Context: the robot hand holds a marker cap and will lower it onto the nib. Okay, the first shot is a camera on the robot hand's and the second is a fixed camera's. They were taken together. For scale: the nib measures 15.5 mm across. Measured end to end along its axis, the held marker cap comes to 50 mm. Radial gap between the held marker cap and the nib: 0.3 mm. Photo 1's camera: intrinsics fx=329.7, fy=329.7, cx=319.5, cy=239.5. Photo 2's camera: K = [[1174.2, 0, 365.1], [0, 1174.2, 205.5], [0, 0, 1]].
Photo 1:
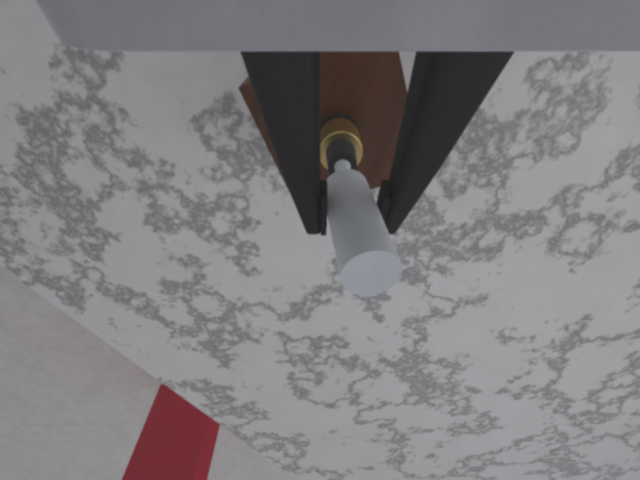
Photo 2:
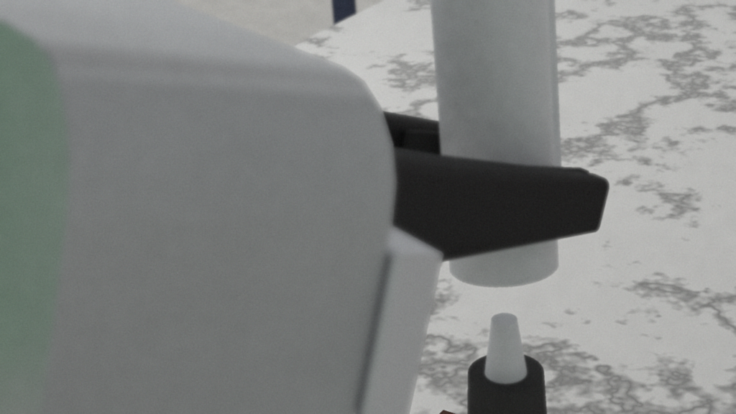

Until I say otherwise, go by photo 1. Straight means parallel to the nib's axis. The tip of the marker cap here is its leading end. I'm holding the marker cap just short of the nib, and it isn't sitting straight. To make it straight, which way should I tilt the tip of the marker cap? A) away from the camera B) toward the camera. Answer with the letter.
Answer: A
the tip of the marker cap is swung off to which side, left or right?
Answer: left
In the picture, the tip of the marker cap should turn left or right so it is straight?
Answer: right
